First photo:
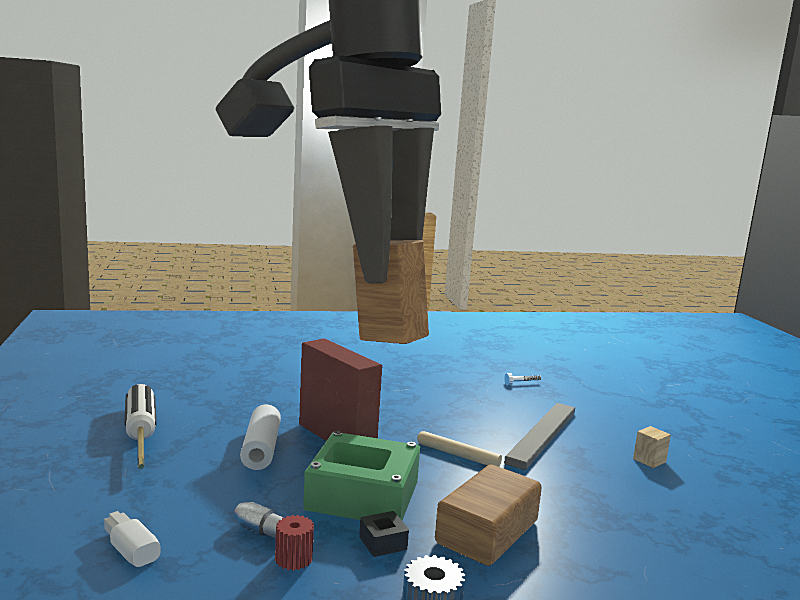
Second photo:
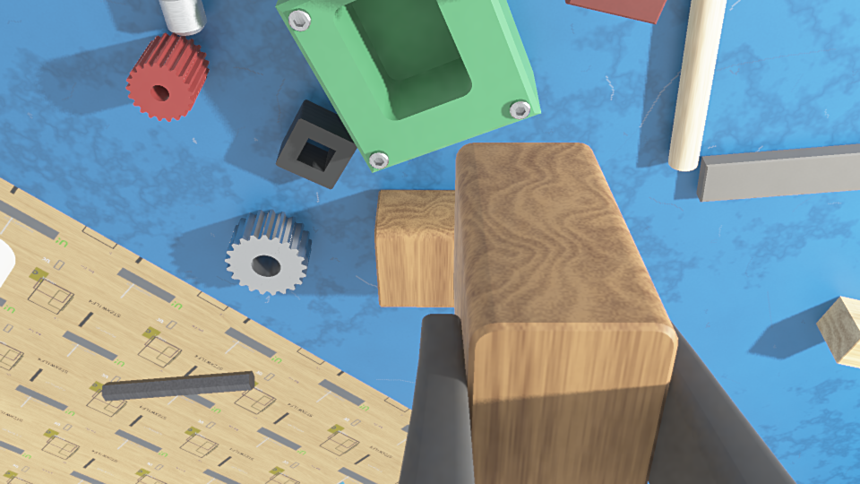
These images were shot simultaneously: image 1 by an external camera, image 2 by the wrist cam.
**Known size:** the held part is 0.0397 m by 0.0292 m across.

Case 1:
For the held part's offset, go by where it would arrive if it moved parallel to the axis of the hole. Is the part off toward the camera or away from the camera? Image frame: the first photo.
away from the camera
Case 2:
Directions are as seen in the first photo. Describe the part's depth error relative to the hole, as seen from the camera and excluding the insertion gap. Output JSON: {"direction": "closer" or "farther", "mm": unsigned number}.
{"direction": "farther", "mm": 21.4}
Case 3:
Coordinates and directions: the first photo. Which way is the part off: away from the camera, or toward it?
away
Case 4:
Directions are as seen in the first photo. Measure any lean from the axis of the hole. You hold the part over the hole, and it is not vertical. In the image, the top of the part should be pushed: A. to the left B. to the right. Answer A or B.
B
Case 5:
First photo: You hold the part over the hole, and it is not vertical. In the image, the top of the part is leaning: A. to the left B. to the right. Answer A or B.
A
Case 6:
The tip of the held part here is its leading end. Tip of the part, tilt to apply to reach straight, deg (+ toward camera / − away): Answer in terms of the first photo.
-6°
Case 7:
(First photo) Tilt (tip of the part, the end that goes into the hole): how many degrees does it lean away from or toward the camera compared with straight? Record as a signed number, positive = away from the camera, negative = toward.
-6°
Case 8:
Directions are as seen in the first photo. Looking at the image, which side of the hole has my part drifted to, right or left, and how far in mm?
Right, 19.1 mm
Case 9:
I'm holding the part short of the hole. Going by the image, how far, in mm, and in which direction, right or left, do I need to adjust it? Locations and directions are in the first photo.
19.1 mm, left
